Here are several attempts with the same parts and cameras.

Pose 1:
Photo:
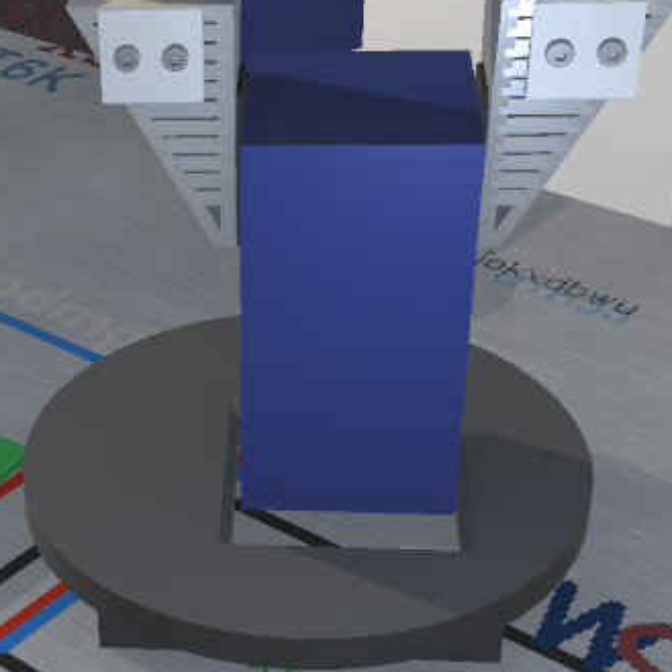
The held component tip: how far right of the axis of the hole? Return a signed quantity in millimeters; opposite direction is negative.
0.0

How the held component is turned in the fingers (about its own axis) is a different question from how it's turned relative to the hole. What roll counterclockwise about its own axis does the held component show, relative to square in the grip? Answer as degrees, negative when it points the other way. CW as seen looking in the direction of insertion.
0

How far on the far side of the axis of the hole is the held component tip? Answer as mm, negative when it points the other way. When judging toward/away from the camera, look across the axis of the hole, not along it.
0.0

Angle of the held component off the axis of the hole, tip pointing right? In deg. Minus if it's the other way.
0

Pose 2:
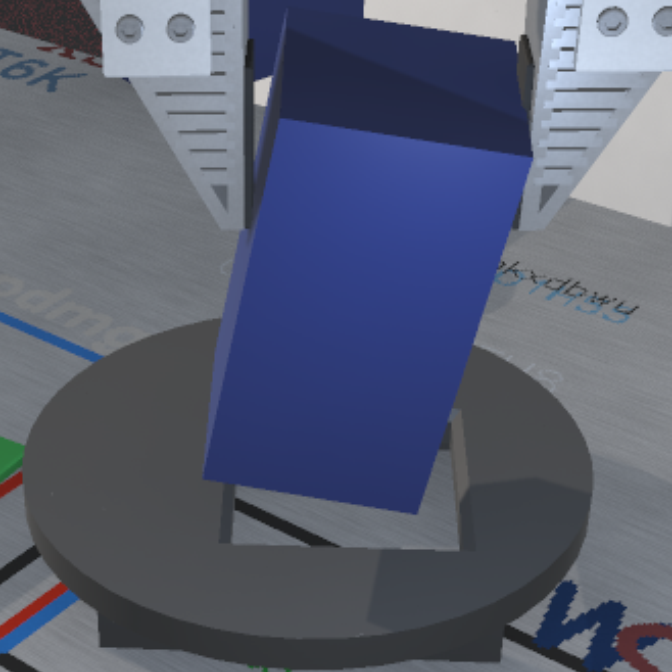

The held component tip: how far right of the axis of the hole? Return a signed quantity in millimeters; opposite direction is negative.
-6.8

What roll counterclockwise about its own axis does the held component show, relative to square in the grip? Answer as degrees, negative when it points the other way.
0

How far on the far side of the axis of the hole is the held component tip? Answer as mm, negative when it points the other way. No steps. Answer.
-7.6

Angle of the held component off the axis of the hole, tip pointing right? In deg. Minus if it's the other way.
-10

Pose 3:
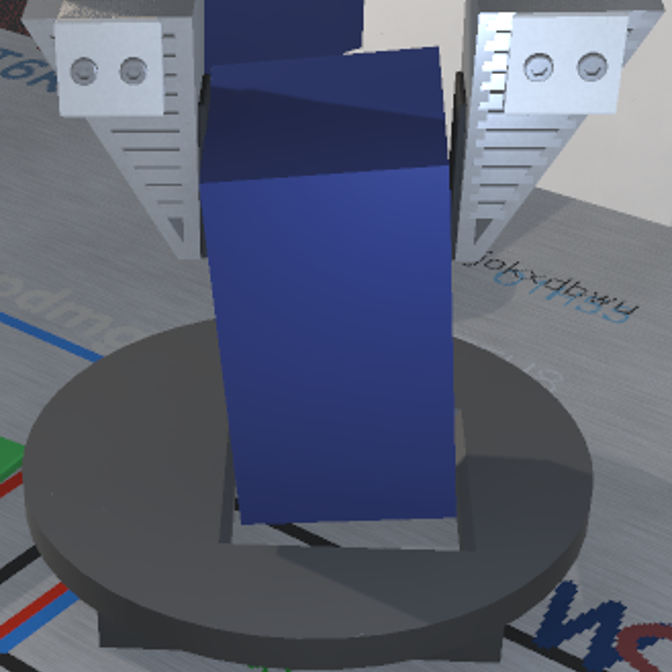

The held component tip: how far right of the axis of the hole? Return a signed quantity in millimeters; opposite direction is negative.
0.2

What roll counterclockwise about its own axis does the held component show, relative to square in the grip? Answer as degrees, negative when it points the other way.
0

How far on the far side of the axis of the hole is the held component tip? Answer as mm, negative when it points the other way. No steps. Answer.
-3.5

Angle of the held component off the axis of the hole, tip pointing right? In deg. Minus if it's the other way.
5
